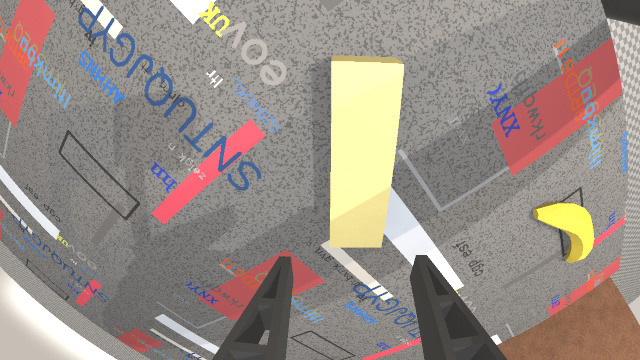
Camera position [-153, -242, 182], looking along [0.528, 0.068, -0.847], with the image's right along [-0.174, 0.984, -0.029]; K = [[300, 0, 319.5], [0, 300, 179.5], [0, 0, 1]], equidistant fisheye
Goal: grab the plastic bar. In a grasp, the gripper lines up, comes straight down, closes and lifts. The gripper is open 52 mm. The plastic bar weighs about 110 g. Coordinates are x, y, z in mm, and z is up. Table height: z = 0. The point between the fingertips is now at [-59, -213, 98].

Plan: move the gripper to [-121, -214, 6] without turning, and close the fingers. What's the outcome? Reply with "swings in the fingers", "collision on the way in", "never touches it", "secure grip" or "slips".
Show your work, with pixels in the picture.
Open fingertips: [321, 73] and [408, 75]
Their height above the table: 6 mm
Way in: clear.
The fingers overlap it by 17 mm from their tips.
Width at the pads: 38 mm
Once gripped, the pads press on it head-on.
Weight: about 110 g
Center of mass: [360, 161], 57 mm horizontally from the middle of where it's gripped
The pads can hold that.
Answer: secure grip

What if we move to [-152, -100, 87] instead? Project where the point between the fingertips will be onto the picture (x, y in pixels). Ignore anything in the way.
[617, 123]

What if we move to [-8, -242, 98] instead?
[277, 320]

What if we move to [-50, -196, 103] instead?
[385, 294]

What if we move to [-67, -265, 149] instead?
[191, 352]

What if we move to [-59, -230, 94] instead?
[315, 257]

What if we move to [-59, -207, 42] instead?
[357, 196]
